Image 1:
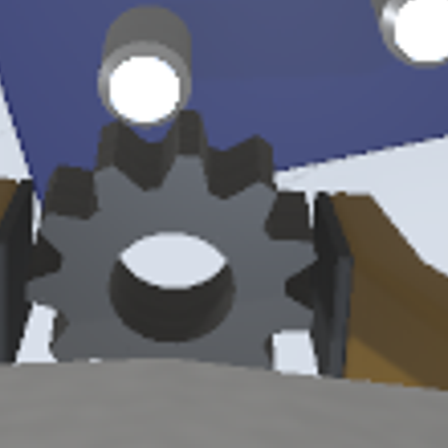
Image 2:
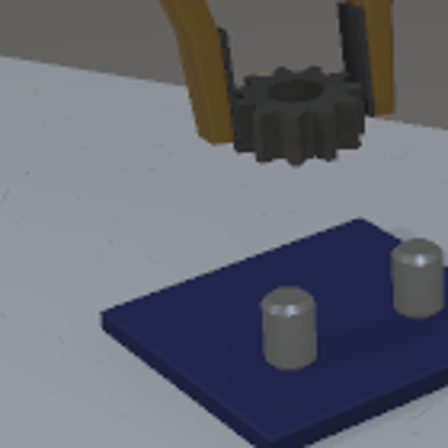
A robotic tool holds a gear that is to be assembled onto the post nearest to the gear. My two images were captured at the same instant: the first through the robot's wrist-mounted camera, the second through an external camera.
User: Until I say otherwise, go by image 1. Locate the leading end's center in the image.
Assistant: (174, 236)
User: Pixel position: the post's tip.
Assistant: (144, 89)
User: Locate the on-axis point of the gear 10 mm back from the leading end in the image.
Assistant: (172, 282)
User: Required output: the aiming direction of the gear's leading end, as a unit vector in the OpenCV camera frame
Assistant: [0.00, -0.49, 0.87]
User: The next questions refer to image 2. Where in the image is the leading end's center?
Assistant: (298, 138)
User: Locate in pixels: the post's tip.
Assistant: (287, 296)
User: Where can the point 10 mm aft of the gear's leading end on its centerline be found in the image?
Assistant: (295, 97)
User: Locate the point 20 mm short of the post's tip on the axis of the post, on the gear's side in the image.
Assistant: (282, 221)
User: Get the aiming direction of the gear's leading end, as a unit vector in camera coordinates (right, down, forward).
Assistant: [0.04, 0.83, 0.55]
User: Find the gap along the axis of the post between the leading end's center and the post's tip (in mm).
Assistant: 40.4
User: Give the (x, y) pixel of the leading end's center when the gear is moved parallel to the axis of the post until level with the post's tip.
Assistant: (306, 292)
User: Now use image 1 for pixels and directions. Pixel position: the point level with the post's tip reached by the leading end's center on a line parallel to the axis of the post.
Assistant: (179, 92)
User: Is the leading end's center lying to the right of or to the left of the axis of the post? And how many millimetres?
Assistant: 4.9 mm right
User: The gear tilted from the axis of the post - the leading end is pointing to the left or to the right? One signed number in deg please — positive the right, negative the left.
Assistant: 0
